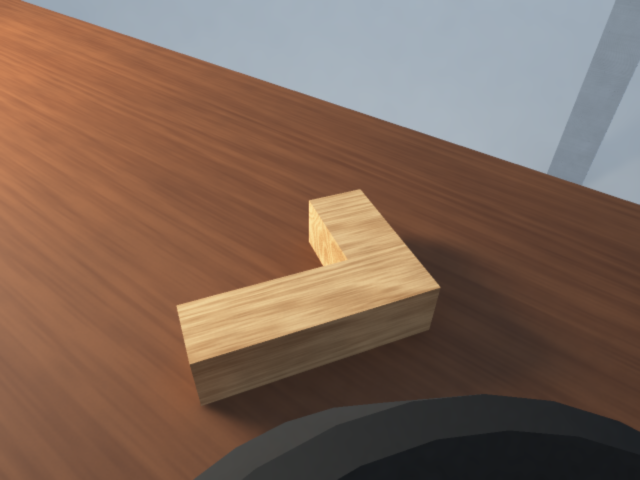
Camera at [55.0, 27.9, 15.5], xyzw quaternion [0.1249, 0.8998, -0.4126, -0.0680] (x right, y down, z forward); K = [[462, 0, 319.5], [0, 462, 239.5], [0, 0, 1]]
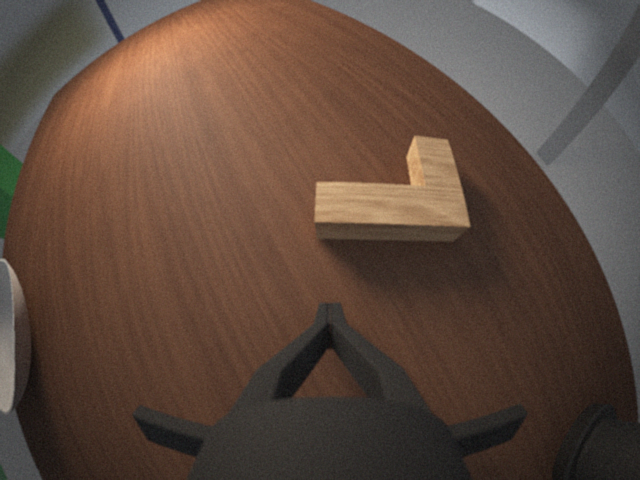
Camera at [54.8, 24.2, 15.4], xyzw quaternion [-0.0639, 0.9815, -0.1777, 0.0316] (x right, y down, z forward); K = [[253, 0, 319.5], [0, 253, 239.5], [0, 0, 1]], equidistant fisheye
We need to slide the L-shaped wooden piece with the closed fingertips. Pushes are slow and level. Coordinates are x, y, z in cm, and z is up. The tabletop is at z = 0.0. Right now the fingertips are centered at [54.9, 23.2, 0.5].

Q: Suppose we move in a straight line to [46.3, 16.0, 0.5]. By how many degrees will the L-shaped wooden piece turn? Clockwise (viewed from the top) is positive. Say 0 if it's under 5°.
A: -16

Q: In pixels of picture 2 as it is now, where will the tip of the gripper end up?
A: [461, 221]

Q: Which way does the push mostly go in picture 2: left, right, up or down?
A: right

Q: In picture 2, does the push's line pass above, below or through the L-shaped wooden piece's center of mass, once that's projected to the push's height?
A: Below it

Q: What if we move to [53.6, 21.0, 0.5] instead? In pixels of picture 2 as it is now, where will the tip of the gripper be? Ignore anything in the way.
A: [355, 280]

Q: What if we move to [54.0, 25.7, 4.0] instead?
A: [342, 366]
